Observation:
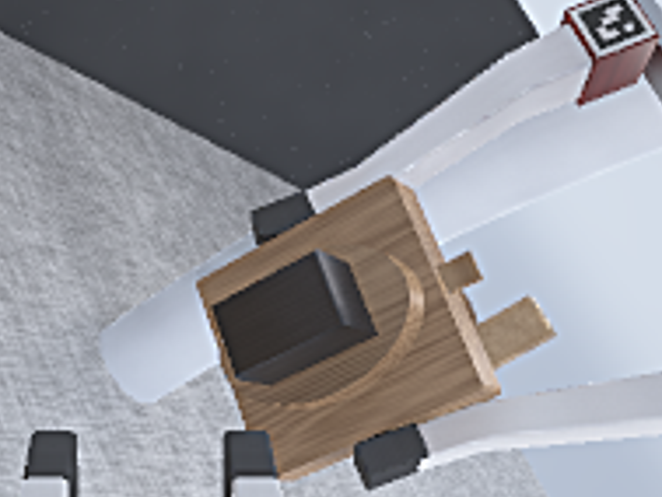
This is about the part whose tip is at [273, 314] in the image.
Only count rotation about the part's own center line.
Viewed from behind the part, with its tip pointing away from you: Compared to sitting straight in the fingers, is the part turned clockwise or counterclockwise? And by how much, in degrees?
4° counterclockwise
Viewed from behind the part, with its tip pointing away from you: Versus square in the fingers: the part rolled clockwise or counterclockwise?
counterclockwise
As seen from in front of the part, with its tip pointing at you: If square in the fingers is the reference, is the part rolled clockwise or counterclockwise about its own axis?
clockwise
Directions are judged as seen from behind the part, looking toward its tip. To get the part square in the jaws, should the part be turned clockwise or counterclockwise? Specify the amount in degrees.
4° clockwise
